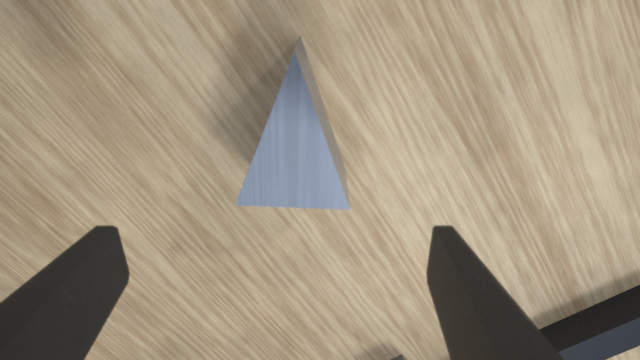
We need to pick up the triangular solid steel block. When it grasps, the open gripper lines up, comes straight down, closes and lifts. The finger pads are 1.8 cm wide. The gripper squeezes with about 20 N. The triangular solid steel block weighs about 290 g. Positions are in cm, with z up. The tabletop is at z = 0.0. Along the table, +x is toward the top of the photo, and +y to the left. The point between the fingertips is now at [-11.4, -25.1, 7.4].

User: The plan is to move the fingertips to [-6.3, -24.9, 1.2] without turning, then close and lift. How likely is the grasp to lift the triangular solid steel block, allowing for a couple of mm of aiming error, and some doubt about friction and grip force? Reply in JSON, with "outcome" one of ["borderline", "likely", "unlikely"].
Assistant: {"outcome": "borderline"}

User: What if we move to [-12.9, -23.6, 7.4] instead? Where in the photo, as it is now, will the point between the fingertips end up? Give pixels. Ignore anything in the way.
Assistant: [224, 296]

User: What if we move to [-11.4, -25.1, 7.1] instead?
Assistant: [277, 244]

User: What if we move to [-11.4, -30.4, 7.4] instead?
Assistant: [480, 251]

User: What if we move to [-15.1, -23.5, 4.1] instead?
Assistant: [246, 277]
